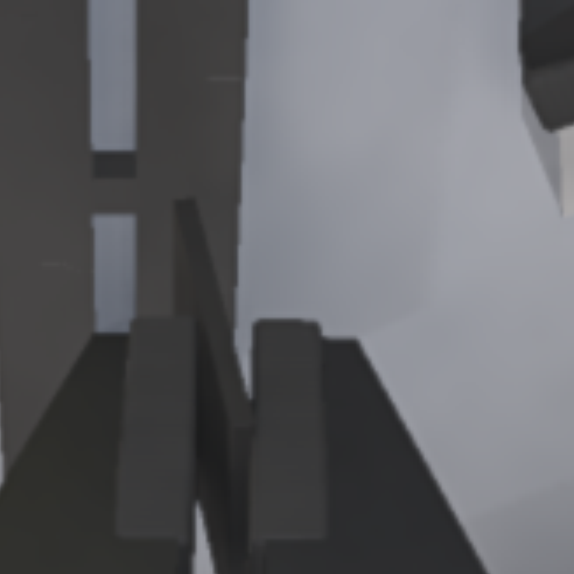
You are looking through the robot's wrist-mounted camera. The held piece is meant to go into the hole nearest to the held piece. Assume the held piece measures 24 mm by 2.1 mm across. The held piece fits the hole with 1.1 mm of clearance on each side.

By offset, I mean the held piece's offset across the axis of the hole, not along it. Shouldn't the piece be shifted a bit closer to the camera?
No

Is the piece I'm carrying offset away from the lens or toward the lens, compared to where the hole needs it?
It's offset toward the lens.

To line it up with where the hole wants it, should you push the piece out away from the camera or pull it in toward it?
Push out

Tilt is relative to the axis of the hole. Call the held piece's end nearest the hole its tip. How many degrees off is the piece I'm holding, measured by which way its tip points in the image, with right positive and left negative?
-5°

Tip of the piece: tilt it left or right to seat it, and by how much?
Right by 5°

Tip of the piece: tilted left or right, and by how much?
Left by 5°

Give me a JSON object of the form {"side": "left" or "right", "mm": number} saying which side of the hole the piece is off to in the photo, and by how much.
{"side": "right", "mm": 7.0}

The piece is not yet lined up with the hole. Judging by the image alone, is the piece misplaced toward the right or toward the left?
Toward the right
